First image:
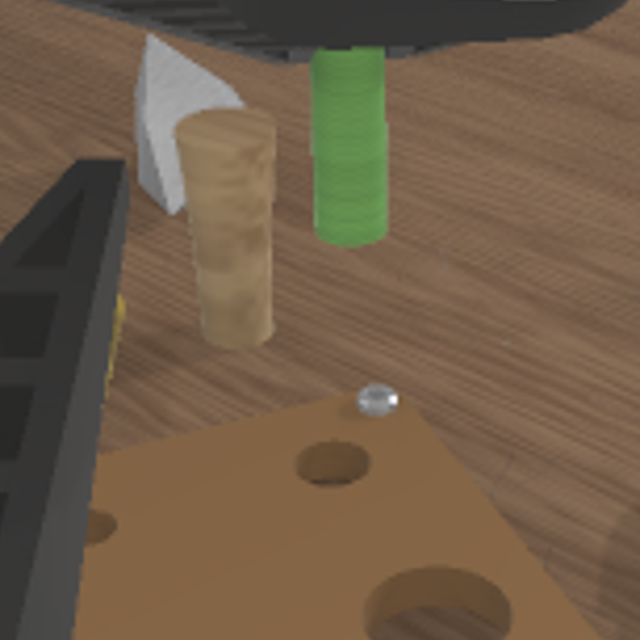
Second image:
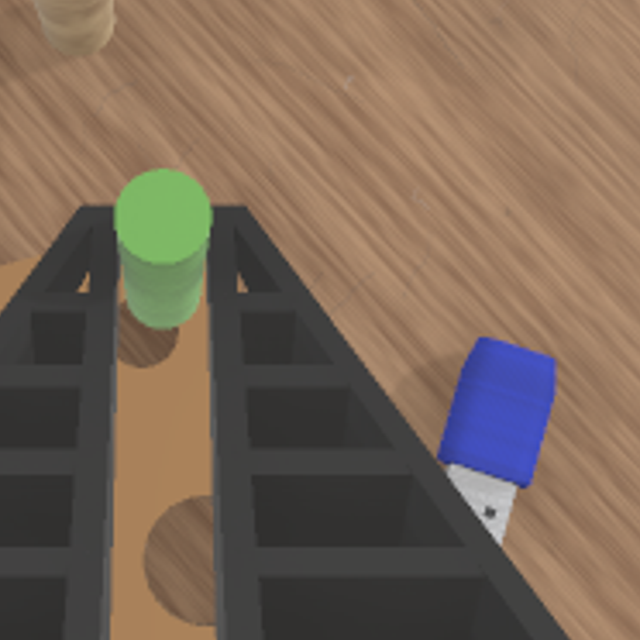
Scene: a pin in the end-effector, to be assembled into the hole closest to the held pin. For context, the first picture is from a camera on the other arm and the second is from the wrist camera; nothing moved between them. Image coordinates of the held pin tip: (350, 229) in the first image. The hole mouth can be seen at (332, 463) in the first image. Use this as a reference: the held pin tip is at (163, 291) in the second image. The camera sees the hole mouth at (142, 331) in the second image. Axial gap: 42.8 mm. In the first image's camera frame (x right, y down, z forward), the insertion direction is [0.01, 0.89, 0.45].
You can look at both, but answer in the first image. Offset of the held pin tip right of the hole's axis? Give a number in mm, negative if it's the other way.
4.1

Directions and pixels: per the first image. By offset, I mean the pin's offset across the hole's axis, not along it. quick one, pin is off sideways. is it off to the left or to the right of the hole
to the right
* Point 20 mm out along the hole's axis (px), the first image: (328, 358)
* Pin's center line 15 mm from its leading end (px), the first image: (349, 139)
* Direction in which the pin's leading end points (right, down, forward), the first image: [0.00, 0.90, 0.44]
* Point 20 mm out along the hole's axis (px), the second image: (139, 314)
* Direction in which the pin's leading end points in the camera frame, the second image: [0.00, 0.22, 0.98]
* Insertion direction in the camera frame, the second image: [0.01, 0.21, 0.98]
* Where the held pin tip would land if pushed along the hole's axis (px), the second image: (165, 332)
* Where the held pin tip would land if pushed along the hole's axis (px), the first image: (357, 461)
